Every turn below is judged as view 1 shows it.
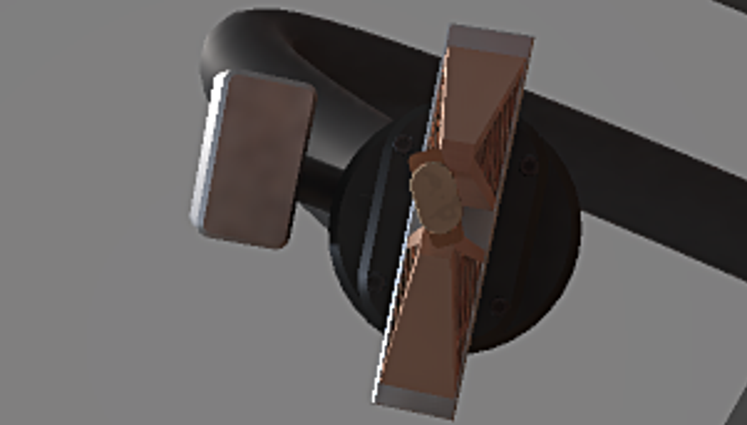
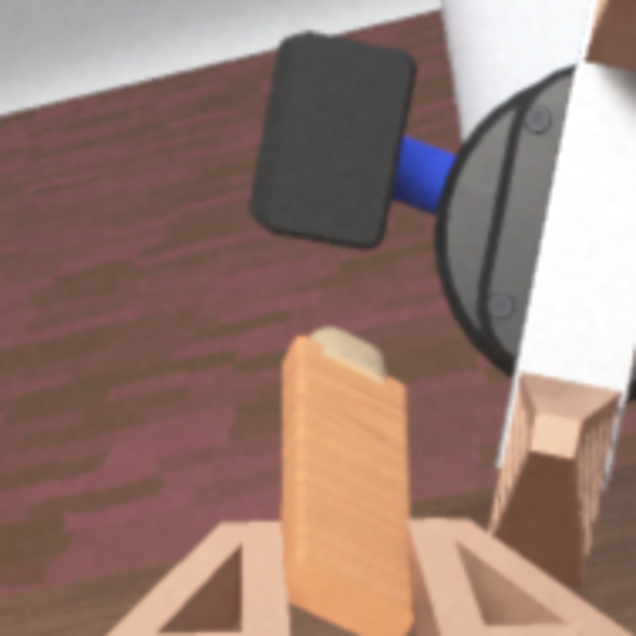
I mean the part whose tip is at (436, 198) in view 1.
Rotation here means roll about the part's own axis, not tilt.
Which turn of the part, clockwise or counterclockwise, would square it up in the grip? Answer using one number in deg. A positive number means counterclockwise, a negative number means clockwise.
-27

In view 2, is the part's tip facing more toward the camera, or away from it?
away
